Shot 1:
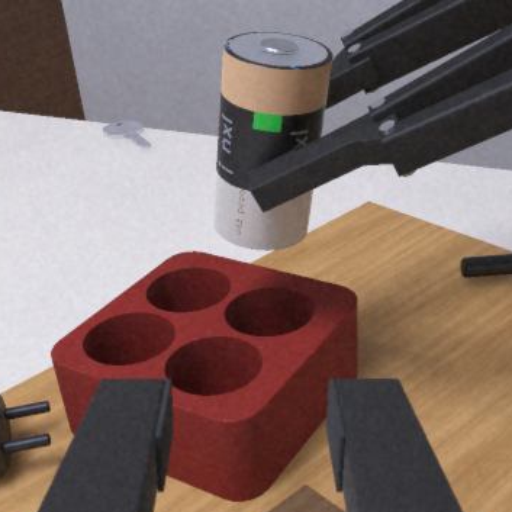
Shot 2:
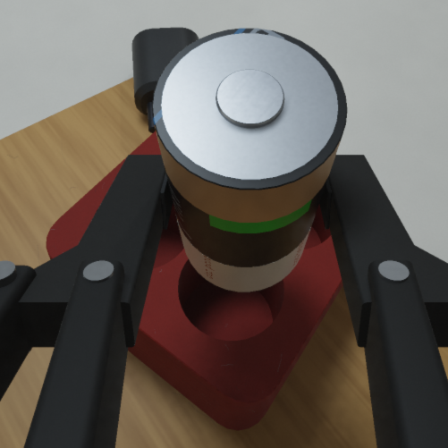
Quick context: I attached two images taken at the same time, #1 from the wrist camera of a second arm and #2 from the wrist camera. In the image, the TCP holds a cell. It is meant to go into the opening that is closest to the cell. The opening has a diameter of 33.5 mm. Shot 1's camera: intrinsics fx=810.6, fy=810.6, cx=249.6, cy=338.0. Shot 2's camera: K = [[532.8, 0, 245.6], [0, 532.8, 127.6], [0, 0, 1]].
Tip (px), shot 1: (260,226)
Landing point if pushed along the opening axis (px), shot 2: (235,284)
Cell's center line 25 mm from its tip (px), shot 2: (245,190)
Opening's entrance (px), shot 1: (269,310)
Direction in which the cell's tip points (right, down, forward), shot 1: [-0.08, 0.79, 0.61]
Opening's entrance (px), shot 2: (231,286)
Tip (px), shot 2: (244,229)
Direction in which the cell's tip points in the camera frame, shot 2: [-0.02, 0.52, 0.85]
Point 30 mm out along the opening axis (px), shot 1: (263,238)
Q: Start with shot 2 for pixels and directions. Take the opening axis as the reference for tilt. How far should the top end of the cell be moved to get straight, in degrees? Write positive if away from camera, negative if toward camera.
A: +9°
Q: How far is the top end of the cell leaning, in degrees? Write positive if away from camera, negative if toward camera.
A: -9°
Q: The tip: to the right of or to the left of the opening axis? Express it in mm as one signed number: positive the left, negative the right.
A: -1.2
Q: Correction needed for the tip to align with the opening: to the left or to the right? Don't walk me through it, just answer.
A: Left
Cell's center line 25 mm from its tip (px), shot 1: (267,159)
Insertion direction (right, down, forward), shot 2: [-0.08, 0.65, 0.76]
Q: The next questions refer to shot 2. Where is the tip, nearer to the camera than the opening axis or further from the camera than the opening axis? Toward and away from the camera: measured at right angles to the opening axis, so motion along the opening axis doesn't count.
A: Further
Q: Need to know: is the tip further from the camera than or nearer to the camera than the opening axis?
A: Further
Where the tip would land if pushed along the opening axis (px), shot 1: (266,309)
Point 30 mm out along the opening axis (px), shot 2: (238,240)
